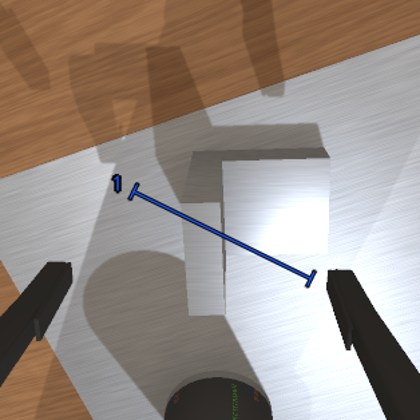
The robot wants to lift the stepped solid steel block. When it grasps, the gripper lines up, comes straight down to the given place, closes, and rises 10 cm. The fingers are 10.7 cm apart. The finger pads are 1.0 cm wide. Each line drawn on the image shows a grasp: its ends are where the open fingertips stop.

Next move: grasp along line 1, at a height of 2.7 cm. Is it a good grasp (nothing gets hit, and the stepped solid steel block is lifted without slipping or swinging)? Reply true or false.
false
